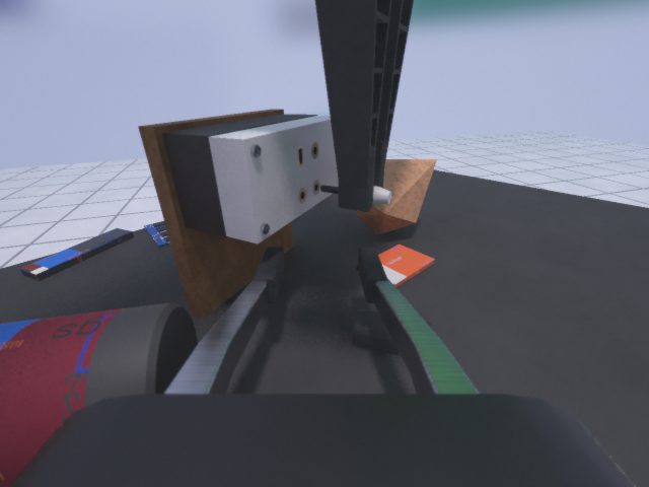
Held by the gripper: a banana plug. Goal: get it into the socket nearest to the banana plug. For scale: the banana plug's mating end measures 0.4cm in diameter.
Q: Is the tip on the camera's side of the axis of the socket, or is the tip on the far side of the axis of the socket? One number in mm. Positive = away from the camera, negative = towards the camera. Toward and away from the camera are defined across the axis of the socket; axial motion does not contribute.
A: 0.0
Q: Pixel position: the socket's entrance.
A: x=316, y=187
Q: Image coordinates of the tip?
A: x=321, y=188
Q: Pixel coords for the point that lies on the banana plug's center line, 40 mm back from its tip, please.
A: x=387, y=197
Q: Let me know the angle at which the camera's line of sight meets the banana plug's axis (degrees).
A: 63.4°
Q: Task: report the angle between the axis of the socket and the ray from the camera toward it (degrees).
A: 62.6°
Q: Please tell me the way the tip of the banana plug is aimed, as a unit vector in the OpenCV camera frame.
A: [-0.89, -0.20, 0.42]
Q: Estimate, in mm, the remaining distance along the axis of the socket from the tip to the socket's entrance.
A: 3.3 mm
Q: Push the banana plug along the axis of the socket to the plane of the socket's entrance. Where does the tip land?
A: x=316, y=187
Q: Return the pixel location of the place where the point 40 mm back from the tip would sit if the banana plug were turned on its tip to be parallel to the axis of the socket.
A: x=387, y=197
